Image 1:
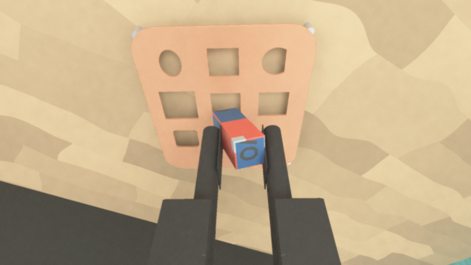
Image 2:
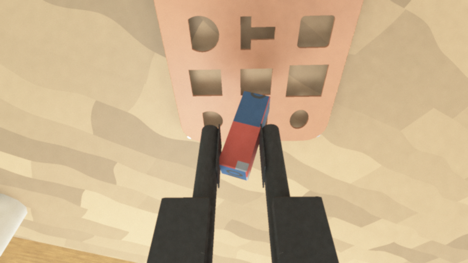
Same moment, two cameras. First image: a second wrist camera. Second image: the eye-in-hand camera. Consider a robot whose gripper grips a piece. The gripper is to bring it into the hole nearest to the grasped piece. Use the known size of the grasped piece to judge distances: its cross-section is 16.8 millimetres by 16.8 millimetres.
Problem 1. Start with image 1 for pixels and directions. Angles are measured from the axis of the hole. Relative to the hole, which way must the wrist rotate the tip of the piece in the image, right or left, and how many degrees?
Right, 16 degrees

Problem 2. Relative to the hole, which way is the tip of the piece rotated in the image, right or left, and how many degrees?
Left, 16 degrees

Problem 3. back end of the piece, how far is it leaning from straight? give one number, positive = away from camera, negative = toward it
-22°

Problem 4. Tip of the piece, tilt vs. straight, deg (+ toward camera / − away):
-22°

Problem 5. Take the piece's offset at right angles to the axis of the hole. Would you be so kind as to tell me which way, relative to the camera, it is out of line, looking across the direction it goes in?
Toward the camera

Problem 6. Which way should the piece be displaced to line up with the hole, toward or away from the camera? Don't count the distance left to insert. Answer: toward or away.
away
